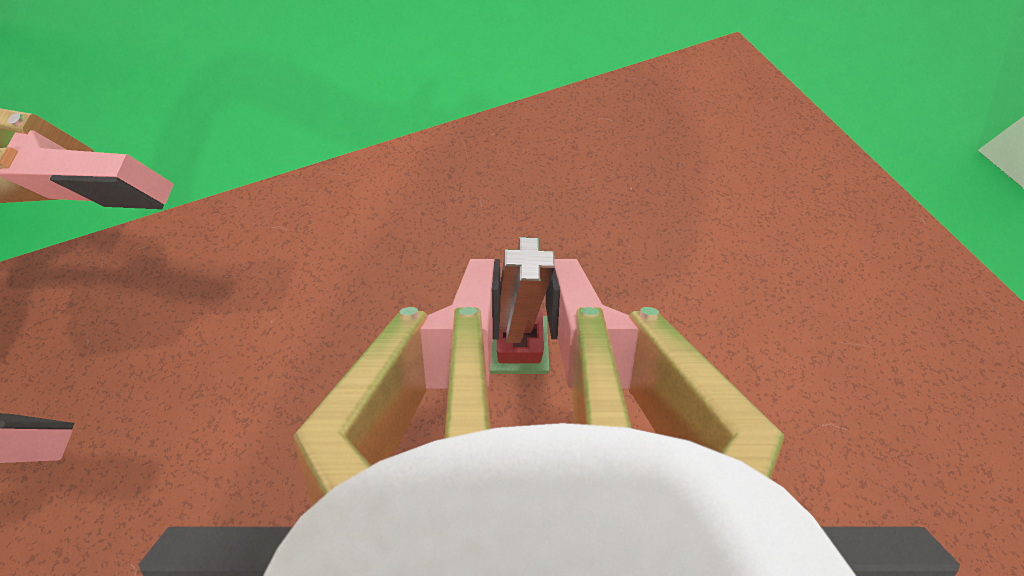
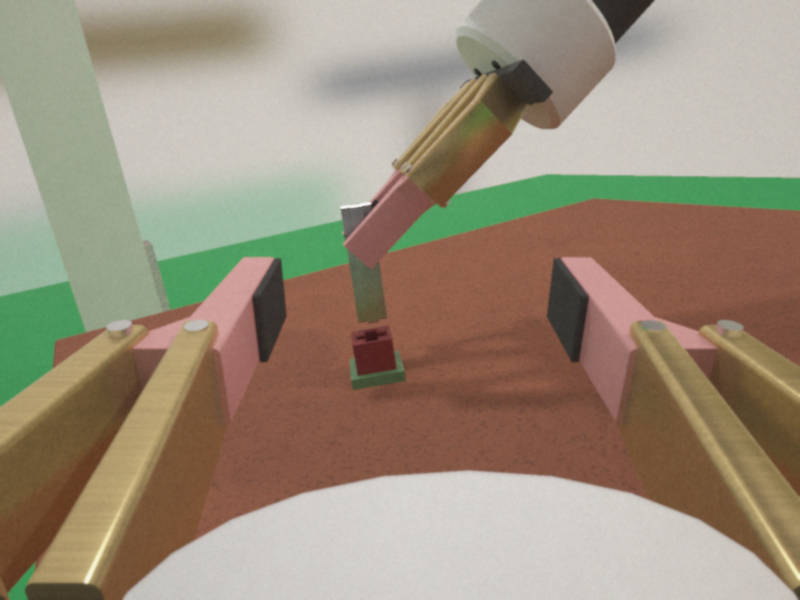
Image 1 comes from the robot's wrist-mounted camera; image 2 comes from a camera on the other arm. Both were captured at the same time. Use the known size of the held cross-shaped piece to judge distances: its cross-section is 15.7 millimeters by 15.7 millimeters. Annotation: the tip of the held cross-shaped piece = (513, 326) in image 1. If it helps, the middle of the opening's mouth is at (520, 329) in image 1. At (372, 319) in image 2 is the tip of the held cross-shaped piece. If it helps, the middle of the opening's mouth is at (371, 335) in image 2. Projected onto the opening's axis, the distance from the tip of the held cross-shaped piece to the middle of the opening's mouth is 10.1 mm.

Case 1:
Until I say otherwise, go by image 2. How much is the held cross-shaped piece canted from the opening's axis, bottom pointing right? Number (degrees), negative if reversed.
-0.5
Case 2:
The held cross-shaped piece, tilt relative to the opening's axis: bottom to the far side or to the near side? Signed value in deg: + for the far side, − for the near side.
-4.5
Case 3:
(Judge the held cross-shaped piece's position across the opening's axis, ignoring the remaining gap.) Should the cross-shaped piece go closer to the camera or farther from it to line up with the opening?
Farther
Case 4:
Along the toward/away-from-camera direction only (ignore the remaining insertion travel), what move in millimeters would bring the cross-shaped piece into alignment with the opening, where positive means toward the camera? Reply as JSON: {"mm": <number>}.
{"mm": -3.3}
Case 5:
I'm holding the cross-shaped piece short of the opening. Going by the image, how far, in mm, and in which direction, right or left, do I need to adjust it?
2.2 mm, left
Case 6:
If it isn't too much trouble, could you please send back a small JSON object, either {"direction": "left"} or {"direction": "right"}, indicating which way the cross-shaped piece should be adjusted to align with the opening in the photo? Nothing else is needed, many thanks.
{"direction": "left"}
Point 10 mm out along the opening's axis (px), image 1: (520, 321)
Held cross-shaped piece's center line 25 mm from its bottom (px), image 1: (518, 304)
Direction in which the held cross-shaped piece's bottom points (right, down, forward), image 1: [-0.08, 0.42, 0.90]
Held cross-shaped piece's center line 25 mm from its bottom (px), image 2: (365, 274)
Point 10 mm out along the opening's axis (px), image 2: (368, 318)
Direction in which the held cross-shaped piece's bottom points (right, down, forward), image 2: [0.13, 0.96, 0.23]
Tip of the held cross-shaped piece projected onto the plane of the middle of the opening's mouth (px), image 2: (375, 336)
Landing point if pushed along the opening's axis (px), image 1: (513, 334)
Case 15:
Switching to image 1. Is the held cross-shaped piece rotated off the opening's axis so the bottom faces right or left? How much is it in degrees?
4.5 deg left
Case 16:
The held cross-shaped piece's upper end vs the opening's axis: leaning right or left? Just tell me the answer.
Right
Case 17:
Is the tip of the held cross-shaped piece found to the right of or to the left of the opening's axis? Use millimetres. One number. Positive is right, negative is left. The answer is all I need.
-3.2
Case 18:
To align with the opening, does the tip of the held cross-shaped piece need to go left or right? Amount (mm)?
3.2 mm right
